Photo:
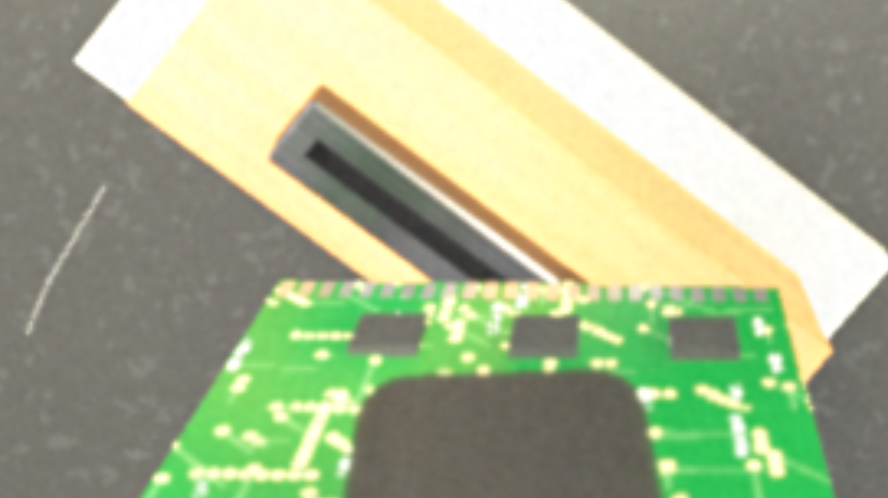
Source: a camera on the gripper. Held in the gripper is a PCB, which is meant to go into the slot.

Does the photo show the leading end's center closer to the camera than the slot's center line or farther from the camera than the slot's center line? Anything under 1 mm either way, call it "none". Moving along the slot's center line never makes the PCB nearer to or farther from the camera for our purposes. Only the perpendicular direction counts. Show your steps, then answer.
Leading end at (528, 290), slot at (502, 288)
Gap along the axis ≈ 7.9 mm
Pushed straight in, it lands at (528, 256)
Its miss has a component of 32.6 px closer to the camera
Scale that way ≈ 9.06 px/mm
Offset = 32.6 / 9.06 = 3.6 mm
Answer: closer
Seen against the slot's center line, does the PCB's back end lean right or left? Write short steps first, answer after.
Leading end at (528, 290)
10 mm back along its center line: (519, 333)
If it were straight, that would be at (527, 339)
The difference has a component of 7.7 px left
At about 10.94 px/mm, that's 7.7 / 10.94 = 0.7 mm
Its back end leans asin(0.7 / 10) = 4° that way, so its leading end points right
Answer: left
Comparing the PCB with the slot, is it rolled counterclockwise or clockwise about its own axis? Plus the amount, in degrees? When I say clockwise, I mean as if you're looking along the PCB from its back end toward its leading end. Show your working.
Across its leading end, its midline runs from (286, 287) to (773, 293)
Matched to the slot, that would run from (336, 138) to (717, 440)
So it's rolled about 39° counterclockwise
Answer: 39° counterclockwise
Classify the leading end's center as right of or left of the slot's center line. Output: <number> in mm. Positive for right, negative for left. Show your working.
Leading end at (528, 290), slot at (502, 288)
Gap along the axis ≈ 7.9 mm
Pushed straight in, it lands at (528, 256)
Its miss has a component of 25.0 px right
Scale that way ≈ 9.62 px/mm
Offset = 25.0 / 9.62 = 2.6 mm
Answer: 2.6
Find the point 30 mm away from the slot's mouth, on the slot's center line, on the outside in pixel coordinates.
(494, 448)
